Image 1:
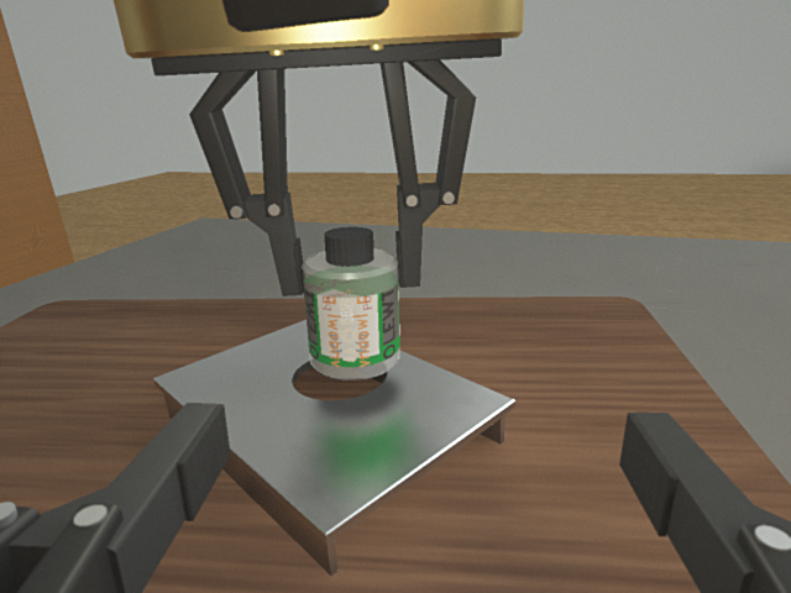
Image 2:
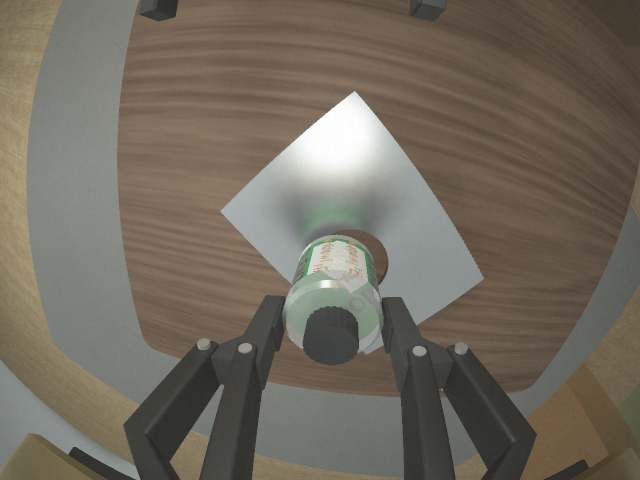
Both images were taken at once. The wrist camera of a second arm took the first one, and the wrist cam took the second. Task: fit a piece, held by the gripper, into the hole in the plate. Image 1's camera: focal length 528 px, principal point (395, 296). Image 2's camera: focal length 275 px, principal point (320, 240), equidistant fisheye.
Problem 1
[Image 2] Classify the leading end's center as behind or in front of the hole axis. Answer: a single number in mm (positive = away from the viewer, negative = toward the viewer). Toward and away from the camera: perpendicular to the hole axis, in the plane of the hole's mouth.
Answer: -3.5
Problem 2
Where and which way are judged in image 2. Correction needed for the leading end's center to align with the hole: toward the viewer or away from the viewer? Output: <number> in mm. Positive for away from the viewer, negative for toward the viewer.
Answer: 3.5
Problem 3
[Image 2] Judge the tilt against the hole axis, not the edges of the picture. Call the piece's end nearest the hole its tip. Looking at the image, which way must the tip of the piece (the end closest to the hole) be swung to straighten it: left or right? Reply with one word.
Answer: left
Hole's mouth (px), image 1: (339, 374)
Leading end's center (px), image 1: (355, 359)
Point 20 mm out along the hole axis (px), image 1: (336, 337)
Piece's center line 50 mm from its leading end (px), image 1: (350, 258)
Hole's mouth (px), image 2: (350, 265)
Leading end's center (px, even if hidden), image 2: (336, 268)
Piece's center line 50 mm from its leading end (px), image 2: (332, 327)
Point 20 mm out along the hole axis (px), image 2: (351, 283)
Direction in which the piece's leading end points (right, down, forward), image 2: [0.09, -0.39, 0.92]
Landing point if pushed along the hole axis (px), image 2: (336, 261)
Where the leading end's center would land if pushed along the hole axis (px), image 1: (356, 375)
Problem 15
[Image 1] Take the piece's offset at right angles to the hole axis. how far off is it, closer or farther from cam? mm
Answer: closer, 3.5 mm
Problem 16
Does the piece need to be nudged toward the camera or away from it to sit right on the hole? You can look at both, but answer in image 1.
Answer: Away from it
